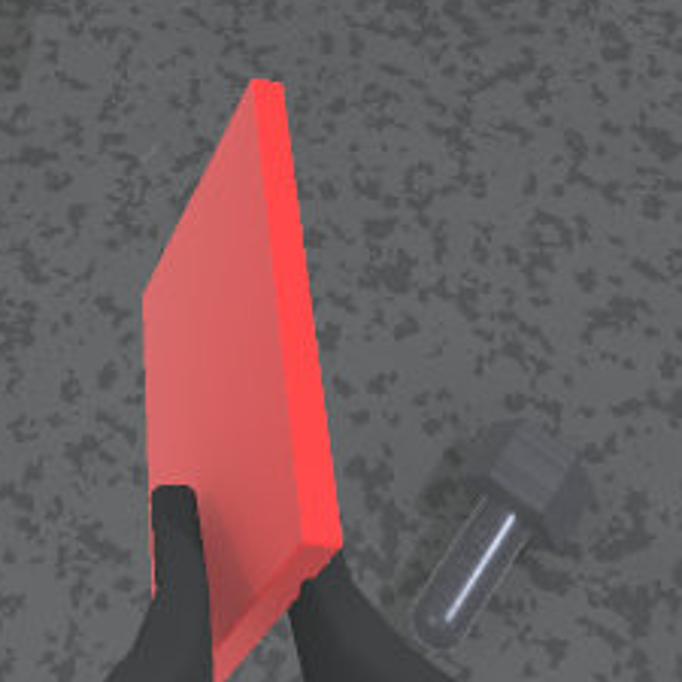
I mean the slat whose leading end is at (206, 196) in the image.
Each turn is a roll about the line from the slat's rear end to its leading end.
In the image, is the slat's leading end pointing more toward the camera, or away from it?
Away
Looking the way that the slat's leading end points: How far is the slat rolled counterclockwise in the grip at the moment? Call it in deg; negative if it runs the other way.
-16.9
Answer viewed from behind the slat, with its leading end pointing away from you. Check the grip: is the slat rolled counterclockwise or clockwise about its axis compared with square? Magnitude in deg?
Clockwise, 16.9 degrees
